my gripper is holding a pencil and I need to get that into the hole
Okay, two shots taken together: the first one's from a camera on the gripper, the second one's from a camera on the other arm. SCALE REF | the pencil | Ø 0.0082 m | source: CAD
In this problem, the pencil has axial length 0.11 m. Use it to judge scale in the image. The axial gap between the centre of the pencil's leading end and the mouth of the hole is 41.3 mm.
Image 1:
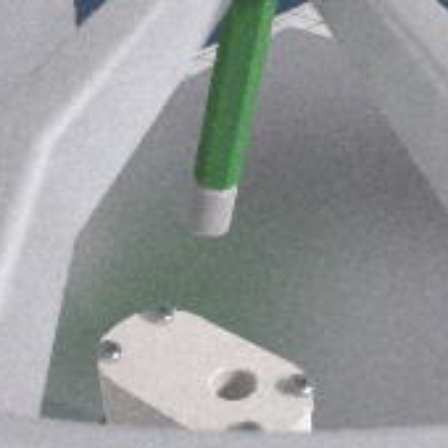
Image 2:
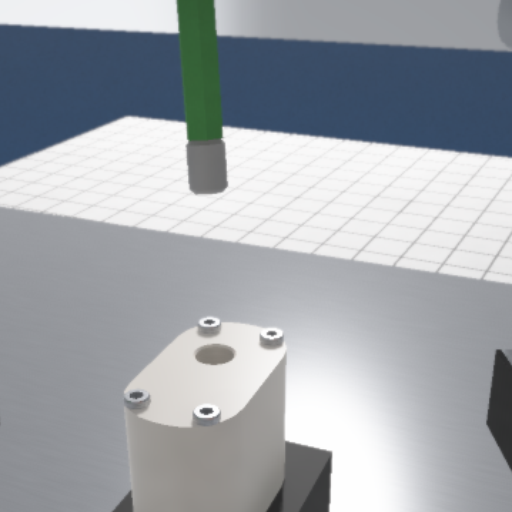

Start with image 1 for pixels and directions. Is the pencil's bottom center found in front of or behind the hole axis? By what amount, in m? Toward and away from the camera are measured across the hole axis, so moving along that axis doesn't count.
0.001 m behind
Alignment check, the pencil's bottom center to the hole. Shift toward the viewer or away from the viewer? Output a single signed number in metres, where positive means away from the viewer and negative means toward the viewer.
-0.001
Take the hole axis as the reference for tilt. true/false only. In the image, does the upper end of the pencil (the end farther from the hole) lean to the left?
false
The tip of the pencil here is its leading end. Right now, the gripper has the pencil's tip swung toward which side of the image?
Left
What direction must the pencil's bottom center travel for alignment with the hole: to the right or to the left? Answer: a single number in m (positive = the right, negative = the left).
0.005
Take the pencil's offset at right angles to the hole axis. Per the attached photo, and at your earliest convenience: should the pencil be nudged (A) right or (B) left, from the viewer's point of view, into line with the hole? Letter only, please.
A
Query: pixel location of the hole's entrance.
x=233, y=383
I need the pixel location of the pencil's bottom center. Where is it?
x=205, y=226
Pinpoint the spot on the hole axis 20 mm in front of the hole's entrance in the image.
x=232, y=315
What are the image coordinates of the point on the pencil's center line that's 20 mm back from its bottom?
x=224, y=136
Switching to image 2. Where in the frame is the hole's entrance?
x=214, y=354
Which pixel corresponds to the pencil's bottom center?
x=208, y=192
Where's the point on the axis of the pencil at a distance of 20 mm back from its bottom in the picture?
x=201, y=93
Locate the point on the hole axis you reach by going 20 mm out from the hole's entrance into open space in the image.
x=212, y=276
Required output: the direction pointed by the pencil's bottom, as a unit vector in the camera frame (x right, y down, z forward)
[0.07, 0.95, 0.31]
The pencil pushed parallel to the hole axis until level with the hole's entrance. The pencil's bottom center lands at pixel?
x=214, y=363
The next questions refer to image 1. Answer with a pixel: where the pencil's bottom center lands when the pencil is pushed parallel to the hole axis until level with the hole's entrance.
x=210, y=378
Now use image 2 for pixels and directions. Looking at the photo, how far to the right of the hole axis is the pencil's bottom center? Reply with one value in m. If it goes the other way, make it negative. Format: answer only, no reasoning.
0.000
